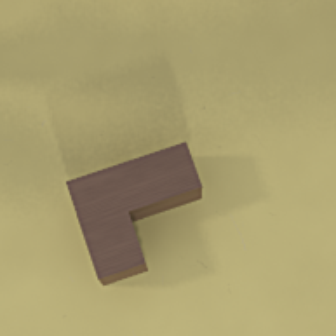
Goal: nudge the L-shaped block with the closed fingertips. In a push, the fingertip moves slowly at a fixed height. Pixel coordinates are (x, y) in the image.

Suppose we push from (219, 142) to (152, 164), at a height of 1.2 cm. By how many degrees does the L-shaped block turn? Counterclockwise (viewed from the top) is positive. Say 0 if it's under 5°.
14
